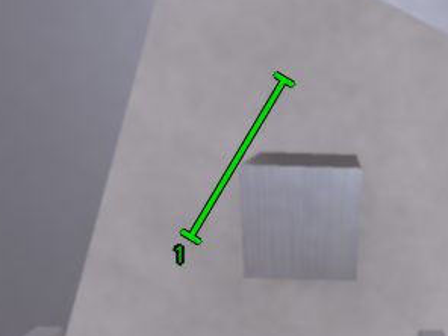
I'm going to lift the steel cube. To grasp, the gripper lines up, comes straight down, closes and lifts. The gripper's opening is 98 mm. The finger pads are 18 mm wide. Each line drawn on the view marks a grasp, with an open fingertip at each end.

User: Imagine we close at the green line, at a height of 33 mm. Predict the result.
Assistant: It slips out as the fingers close.
